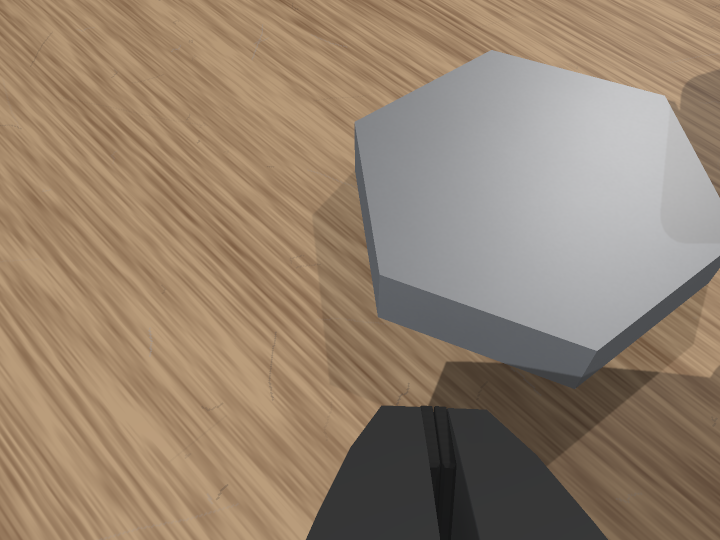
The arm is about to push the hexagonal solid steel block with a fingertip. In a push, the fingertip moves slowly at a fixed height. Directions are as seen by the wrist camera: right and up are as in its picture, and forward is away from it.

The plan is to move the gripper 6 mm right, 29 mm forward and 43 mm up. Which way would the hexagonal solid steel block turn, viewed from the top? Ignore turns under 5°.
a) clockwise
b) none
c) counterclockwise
a
